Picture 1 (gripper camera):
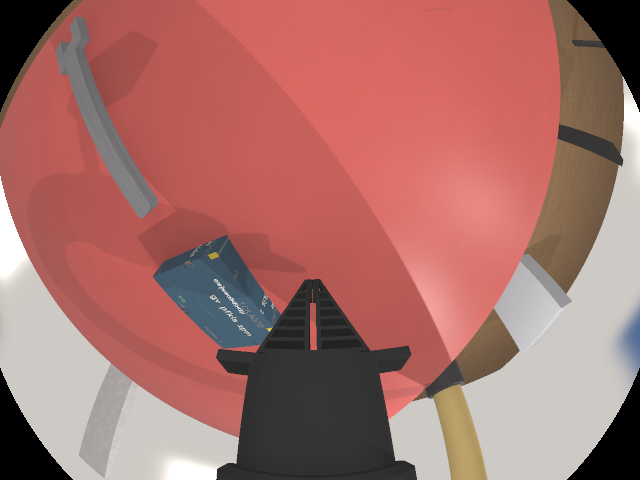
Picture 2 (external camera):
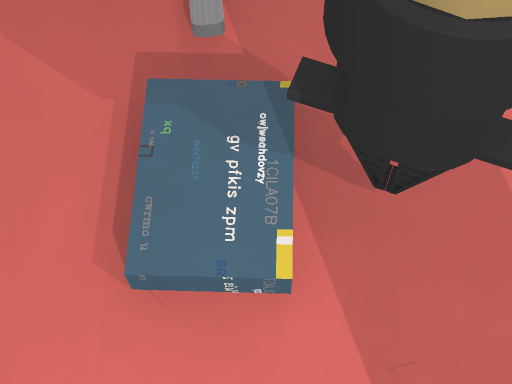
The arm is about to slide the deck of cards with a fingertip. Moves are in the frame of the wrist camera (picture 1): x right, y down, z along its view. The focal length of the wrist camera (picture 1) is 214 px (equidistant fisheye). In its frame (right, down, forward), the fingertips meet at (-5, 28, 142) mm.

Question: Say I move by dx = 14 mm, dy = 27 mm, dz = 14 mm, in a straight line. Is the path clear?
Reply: Yes.
